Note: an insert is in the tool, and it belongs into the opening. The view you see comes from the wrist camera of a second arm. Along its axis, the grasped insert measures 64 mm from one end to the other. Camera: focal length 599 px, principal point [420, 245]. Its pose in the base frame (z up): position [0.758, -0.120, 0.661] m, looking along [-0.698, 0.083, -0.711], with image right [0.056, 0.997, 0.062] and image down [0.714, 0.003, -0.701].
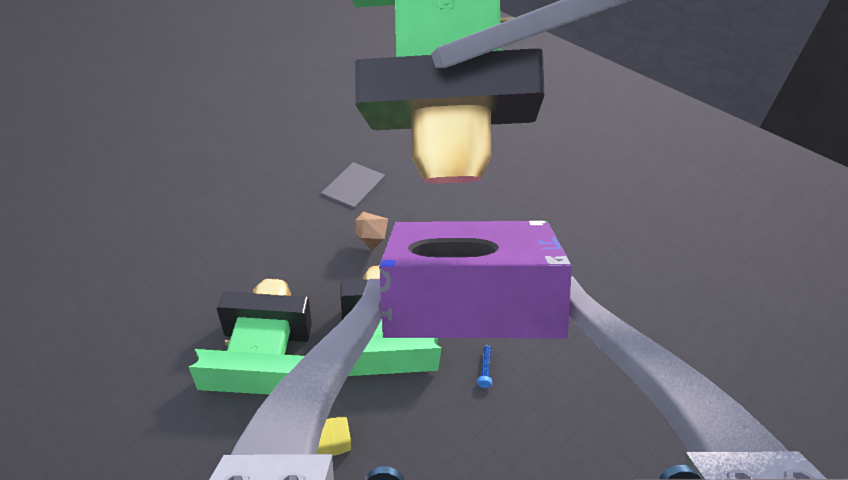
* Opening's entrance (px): [453, 247]
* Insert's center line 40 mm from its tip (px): [448, 31]
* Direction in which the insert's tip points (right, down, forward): [0.02, 1.00, -0.07]
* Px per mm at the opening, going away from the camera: 1.1
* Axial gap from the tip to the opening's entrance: 21.3 mm
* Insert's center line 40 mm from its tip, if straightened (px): [451, 15]
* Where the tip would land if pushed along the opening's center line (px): [453, 257]
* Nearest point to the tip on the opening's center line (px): [452, 173]
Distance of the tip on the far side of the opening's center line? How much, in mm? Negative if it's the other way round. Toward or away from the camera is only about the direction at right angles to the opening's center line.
-8.8
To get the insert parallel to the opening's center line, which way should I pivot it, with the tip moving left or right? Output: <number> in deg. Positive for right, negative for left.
-1
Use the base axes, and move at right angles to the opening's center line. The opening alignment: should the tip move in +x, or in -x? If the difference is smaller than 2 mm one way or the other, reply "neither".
-x
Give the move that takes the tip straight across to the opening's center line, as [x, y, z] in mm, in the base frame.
[-7.7, 1.2, -4.0]
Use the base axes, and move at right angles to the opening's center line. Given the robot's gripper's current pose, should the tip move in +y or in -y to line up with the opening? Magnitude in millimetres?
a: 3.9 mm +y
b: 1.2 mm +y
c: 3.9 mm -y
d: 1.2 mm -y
b
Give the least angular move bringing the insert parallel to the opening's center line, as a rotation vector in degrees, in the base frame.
[1, 22, 2]
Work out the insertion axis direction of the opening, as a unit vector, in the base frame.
[0.47, 0.05, -0.88]
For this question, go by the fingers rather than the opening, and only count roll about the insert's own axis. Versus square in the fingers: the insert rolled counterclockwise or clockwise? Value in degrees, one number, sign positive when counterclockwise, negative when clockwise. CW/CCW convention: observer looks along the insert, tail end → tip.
-2
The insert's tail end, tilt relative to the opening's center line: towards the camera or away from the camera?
Away
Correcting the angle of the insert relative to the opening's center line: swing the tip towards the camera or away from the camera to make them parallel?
Away
